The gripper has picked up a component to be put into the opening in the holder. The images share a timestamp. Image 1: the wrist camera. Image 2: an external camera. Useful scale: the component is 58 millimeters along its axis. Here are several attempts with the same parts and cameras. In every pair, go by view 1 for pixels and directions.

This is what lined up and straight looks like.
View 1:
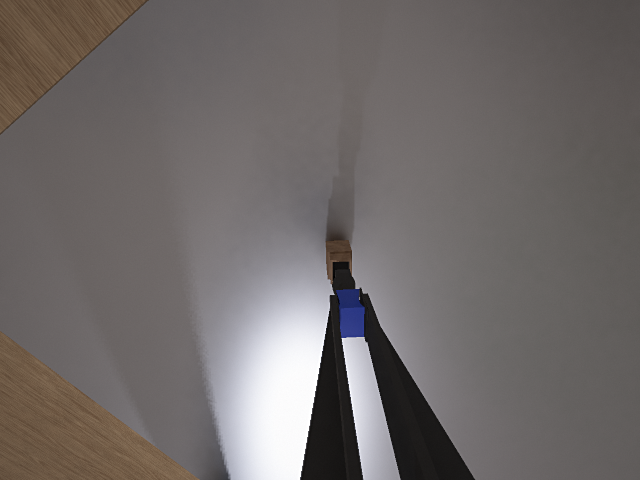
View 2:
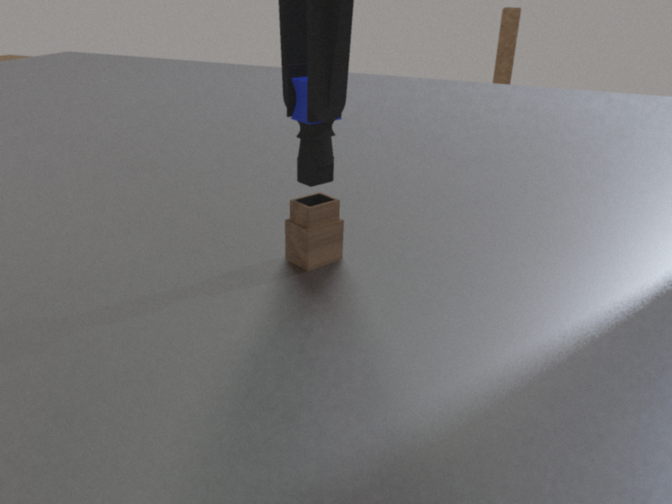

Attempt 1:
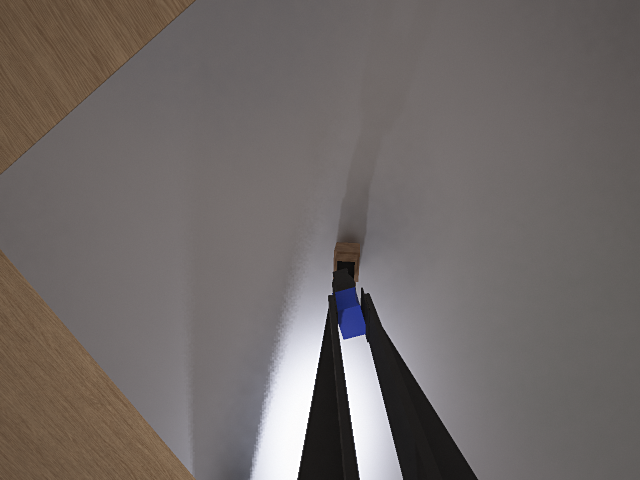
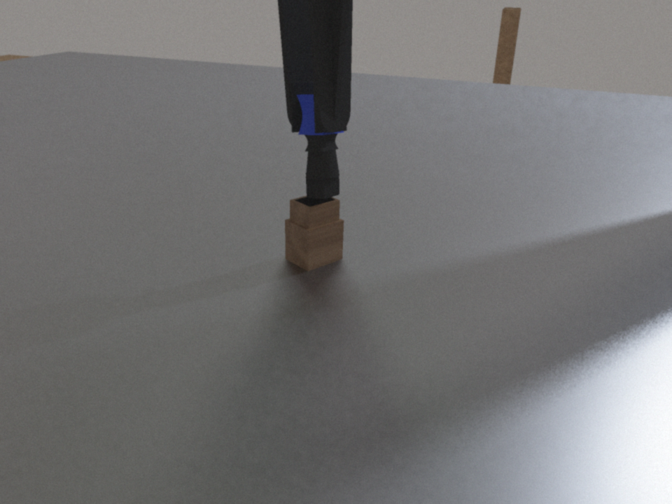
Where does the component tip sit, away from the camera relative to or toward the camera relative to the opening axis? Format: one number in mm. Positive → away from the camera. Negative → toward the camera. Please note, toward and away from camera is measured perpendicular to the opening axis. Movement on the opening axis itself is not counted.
5
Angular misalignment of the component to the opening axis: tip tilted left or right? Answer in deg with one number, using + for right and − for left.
-10
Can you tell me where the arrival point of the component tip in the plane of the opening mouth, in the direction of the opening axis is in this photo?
x=342, y=277
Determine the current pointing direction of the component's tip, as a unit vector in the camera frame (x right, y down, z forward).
[-0.03, -0.37, 0.93]
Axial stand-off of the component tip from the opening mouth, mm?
2 mm
